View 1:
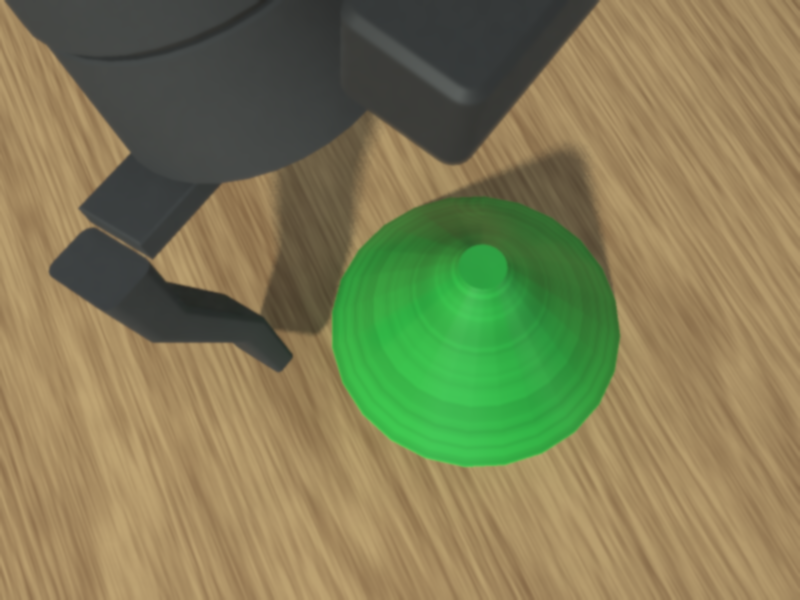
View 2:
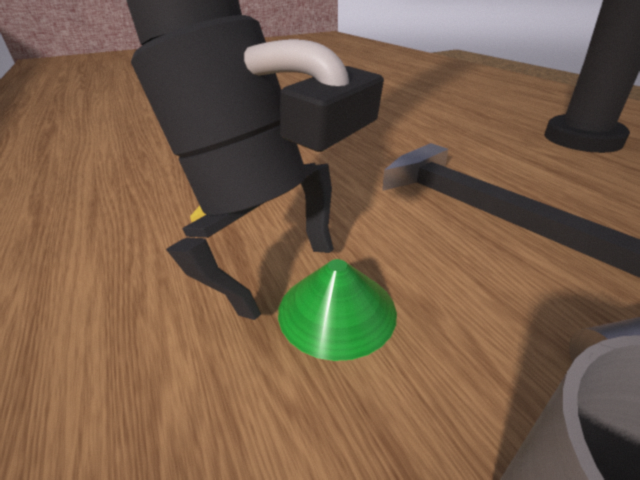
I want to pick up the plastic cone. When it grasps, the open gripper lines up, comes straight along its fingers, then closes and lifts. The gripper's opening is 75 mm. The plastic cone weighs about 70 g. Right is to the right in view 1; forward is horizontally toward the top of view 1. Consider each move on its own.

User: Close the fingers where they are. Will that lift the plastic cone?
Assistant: No.

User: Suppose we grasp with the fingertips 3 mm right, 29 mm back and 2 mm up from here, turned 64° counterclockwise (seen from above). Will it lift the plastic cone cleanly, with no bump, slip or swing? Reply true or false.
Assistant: false

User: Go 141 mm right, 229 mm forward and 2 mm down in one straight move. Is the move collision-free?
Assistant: No.

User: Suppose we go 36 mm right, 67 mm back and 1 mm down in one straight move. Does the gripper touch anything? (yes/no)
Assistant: yes
